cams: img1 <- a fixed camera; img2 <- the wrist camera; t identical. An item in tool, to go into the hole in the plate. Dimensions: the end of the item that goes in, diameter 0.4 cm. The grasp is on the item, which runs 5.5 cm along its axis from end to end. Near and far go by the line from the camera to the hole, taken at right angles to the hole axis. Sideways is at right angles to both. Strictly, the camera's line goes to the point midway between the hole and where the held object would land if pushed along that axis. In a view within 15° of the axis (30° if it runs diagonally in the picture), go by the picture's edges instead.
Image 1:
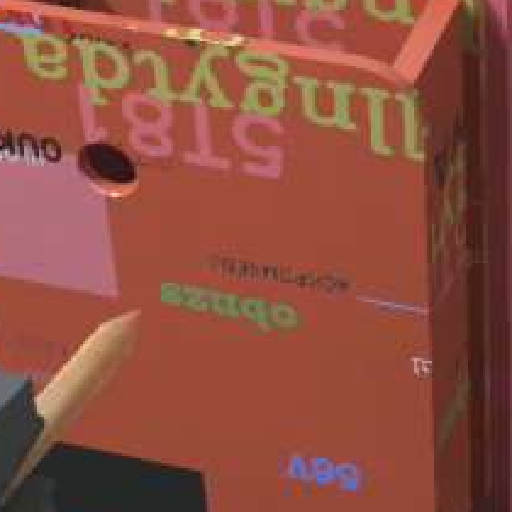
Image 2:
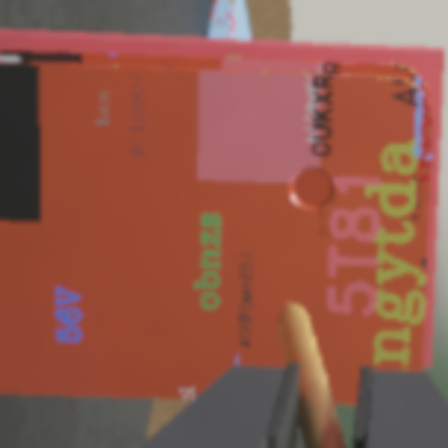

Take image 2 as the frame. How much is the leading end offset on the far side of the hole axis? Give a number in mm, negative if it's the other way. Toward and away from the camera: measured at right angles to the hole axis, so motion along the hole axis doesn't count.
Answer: +11
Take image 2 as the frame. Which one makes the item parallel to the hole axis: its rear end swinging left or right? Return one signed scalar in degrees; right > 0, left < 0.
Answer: -12
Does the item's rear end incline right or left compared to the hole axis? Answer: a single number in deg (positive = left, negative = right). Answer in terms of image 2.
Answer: -12
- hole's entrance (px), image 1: x=107, y=170
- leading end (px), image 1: x=138, y=312
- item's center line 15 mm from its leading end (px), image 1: x=78, y=382
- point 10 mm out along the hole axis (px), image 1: x=70, y=227
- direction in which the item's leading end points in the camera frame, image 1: [0.34, -0.54, 0.77]
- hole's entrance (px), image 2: x=311, y=188
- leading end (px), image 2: x=288, y=303
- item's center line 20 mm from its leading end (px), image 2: x=303, y=364
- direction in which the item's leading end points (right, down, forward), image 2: [-0.23, -0.13, 0.96]
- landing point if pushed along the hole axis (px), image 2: x=303, y=258
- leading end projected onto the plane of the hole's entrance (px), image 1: x=208, y=196
